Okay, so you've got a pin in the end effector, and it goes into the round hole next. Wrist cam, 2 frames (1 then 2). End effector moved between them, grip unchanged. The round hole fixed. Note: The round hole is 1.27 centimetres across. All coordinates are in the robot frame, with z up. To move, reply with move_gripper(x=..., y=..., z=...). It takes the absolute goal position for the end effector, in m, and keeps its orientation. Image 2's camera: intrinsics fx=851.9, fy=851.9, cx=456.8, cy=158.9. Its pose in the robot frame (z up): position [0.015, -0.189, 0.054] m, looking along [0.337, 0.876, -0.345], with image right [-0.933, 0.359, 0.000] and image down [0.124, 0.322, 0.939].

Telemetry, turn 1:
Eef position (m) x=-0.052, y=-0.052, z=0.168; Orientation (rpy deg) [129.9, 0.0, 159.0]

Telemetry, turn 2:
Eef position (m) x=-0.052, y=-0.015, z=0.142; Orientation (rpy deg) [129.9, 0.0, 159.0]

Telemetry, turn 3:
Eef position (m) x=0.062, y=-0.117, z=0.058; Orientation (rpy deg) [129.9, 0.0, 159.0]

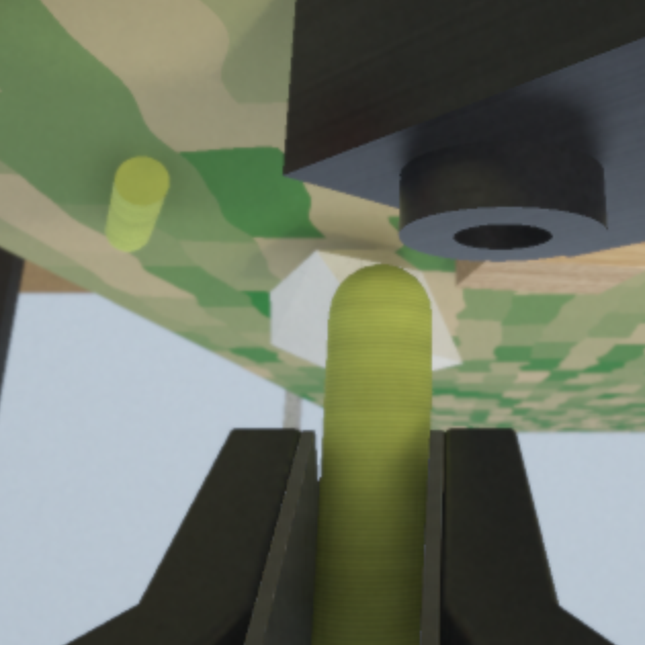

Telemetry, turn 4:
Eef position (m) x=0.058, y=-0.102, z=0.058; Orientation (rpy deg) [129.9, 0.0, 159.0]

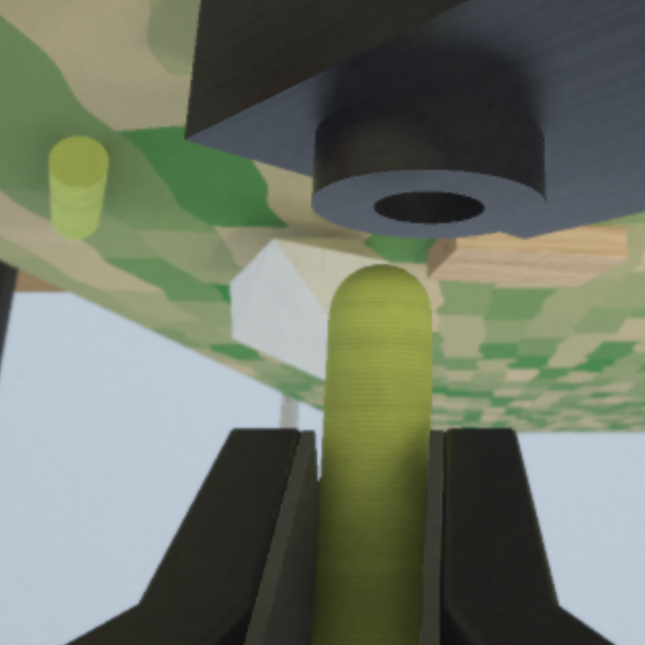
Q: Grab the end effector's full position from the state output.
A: x=0.058, y=-0.102, z=0.058
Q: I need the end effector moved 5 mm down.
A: move_gripper(x=0.058, y=-0.102, z=0.053)
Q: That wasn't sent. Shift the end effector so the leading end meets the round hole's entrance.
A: move_gripper(x=0.052, y=-0.102, z=0.052)
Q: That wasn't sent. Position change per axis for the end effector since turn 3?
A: x=-0.004, y=0.015, z=0.000
